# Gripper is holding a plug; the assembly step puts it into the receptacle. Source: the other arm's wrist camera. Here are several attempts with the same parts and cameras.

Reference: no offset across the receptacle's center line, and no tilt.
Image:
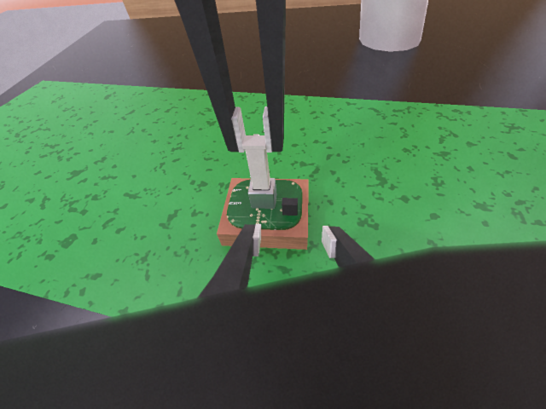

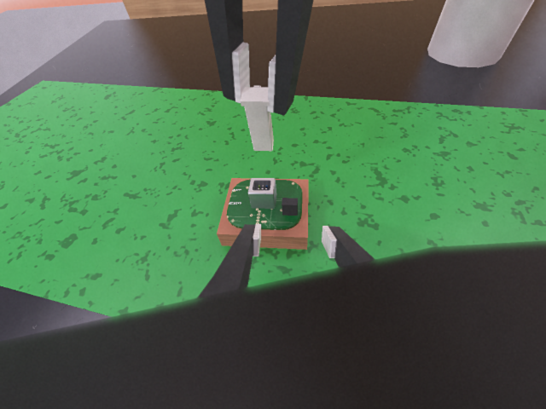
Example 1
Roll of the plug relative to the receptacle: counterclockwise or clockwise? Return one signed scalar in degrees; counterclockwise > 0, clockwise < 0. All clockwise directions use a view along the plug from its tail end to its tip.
-1
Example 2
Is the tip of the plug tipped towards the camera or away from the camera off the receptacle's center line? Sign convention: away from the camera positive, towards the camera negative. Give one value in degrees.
+13
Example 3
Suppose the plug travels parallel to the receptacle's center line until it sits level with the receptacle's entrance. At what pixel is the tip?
[268, 183]
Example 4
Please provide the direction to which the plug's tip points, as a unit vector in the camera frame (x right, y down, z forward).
[0.07, 0.44, 0.90]
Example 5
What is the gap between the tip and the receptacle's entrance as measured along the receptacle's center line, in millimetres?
24.3 mm

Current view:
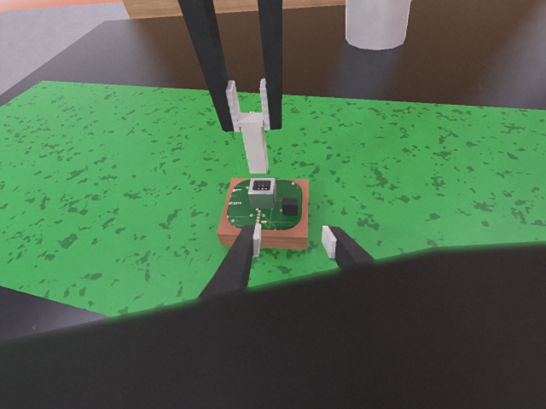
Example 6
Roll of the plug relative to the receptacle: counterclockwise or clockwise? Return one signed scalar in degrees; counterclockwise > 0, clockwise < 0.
0
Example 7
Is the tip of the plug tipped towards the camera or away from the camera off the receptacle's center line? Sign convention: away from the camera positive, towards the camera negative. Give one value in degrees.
0
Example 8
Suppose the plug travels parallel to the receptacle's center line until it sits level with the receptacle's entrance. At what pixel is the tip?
[261, 185]
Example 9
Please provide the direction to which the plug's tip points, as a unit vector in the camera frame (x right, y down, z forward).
[0.07, 0.63, 0.77]
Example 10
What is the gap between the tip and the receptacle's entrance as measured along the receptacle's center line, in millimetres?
11.2 mm

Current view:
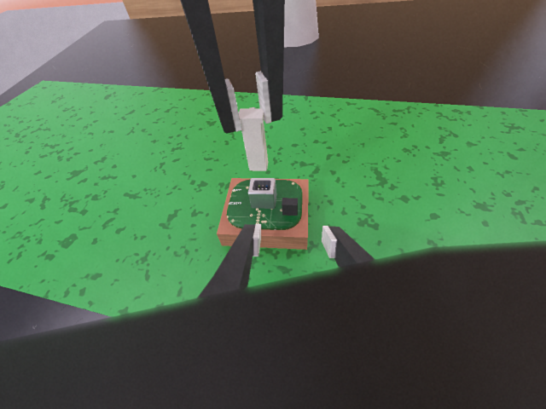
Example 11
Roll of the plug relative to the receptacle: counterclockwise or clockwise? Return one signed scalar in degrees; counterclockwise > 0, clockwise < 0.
0
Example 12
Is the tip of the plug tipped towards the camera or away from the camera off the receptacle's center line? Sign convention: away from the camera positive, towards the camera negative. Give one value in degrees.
0
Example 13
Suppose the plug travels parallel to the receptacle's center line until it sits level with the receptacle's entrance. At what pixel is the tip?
[261, 185]
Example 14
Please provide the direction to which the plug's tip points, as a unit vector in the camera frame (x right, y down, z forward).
[0.07, 0.63, 0.77]
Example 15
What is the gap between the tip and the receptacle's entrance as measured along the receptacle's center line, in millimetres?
13.1 mm

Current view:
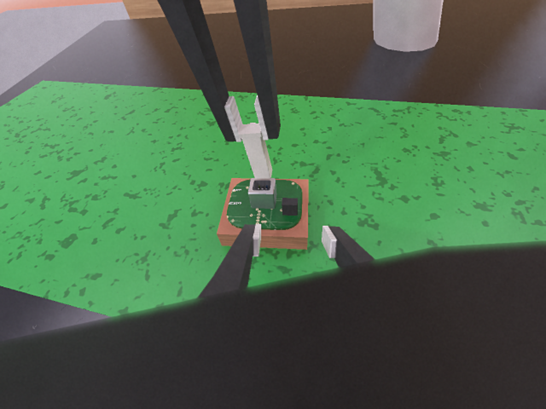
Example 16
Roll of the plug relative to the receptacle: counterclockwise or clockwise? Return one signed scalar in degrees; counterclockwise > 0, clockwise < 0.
-2
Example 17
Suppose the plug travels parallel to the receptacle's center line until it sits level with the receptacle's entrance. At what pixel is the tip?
[264, 178]
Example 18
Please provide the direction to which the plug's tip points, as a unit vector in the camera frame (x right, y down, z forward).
[0.18, 0.62, 0.76]
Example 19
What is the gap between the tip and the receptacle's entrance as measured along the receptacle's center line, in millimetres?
3.3 mm

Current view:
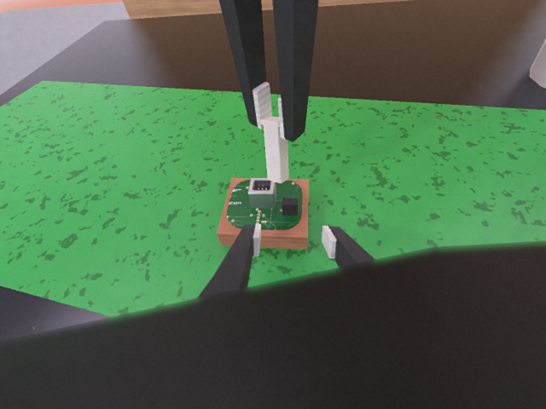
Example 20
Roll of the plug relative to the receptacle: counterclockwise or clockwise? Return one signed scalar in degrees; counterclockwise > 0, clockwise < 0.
-34
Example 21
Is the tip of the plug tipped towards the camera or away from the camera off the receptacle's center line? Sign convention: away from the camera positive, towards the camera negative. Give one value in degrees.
-20
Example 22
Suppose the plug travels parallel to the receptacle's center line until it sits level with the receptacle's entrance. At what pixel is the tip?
[279, 191]
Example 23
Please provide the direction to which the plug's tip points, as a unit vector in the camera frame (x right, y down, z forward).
[0.06, 0.86, 0.50]
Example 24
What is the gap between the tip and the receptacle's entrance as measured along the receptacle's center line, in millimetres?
8.6 mm

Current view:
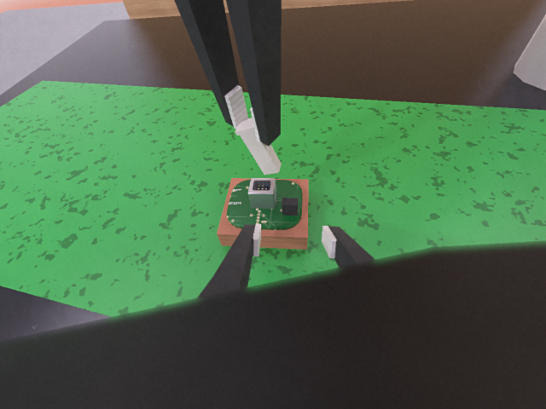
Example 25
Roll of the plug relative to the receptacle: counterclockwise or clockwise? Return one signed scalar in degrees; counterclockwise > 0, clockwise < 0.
-8
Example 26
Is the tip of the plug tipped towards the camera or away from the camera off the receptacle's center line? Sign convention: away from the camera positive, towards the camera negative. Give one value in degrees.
-4
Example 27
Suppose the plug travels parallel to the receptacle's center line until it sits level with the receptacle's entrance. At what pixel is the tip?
[273, 178]
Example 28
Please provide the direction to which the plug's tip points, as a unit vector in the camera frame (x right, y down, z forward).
[0.40, 0.60, 0.69]
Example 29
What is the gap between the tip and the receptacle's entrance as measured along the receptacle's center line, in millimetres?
6.4 mm

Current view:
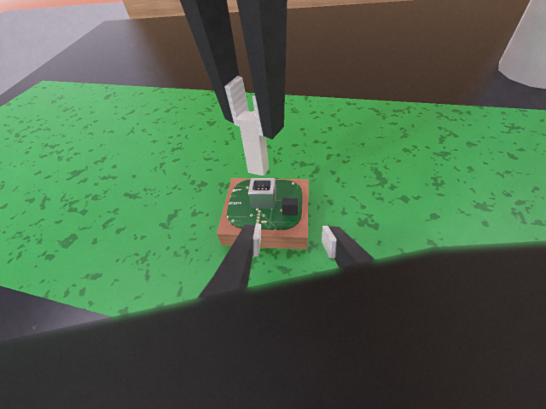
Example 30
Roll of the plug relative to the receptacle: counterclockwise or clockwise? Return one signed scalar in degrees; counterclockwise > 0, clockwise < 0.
-15
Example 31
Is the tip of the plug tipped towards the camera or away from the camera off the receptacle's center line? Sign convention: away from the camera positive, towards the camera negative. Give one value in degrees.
-3
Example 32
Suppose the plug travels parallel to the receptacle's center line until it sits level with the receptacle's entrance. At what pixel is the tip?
[261, 187]
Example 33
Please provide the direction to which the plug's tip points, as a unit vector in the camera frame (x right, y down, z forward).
[0.07, 0.67, 0.74]
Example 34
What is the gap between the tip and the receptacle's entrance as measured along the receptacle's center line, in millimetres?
12.0 mm
